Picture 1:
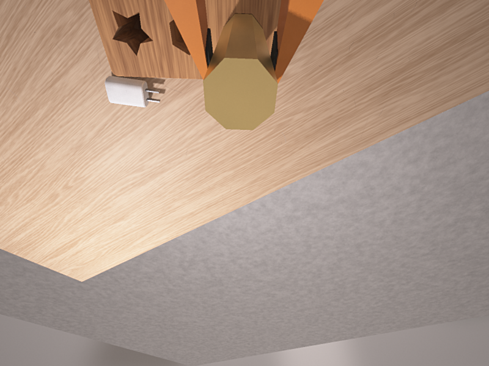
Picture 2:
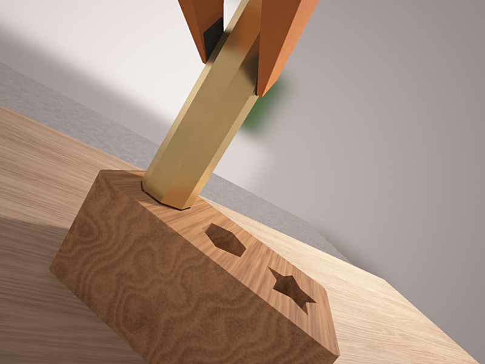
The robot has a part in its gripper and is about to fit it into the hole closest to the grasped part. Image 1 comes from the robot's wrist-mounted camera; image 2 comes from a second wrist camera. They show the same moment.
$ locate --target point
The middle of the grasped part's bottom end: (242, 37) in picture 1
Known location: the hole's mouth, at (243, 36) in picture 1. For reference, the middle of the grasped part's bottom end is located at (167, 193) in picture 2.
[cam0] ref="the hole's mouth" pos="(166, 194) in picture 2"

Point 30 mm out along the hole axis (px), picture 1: (242, 45)
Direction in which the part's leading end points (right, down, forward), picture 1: [0.00, -0.67, 0.74]
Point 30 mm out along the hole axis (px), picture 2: (188, 157)
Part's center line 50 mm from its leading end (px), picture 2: (204, 129)
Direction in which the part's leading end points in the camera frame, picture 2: [-0.53, 0.83, 0.16]
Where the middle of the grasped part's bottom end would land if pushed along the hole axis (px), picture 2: (166, 194)
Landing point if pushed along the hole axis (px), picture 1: (242, 37)
